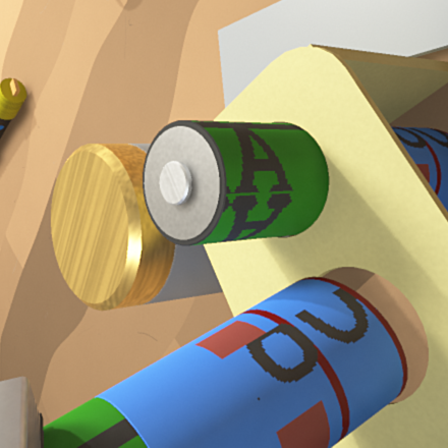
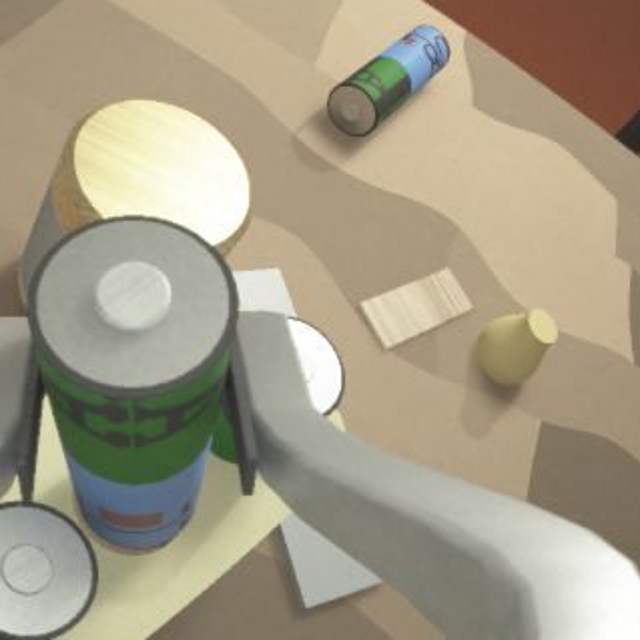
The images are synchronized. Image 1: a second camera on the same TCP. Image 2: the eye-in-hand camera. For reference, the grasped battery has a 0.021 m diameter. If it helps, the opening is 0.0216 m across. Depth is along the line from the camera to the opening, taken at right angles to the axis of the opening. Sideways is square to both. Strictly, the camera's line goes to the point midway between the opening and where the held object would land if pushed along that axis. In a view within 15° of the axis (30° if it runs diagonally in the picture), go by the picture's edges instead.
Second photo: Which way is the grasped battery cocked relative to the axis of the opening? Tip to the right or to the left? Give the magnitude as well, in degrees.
right, 18.1°

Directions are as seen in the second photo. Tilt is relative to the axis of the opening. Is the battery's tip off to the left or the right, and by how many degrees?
The right, 18.1°

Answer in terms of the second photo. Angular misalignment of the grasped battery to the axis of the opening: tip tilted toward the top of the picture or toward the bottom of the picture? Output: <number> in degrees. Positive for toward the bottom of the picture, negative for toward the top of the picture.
+0.8
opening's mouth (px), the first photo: (357, 334)
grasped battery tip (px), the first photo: (341, 337)
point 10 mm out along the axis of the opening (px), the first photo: (315, 344)
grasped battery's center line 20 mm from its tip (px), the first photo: (249, 398)
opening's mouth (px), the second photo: (131, 498)
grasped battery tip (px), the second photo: (137, 492)
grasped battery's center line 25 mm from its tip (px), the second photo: (136, 447)
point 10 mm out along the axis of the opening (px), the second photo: (148, 484)
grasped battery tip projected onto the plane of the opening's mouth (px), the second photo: (131, 497)
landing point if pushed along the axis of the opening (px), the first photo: (357, 333)
